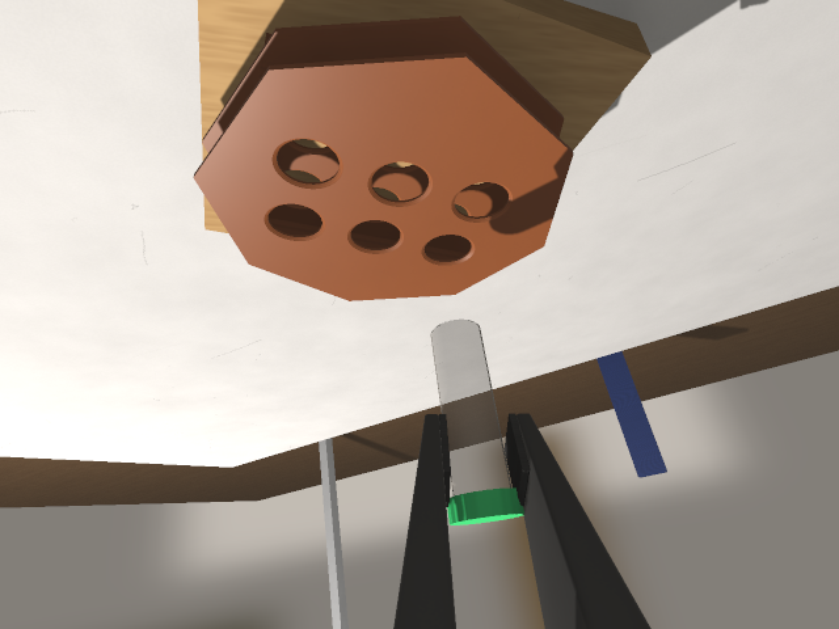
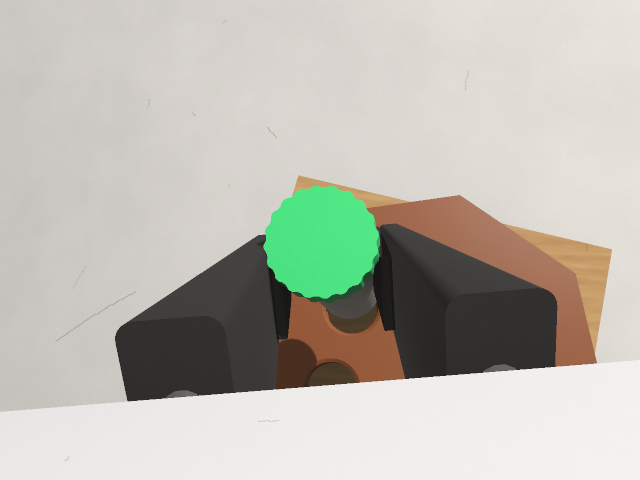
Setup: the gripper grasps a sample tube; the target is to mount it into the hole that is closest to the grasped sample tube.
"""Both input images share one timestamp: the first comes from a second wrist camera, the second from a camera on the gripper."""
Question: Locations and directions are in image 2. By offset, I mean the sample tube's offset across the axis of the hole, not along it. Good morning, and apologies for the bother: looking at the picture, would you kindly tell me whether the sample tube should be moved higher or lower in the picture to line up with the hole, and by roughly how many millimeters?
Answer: Lower, by 1.2 mm
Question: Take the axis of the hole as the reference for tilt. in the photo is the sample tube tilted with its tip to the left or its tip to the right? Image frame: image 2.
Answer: right
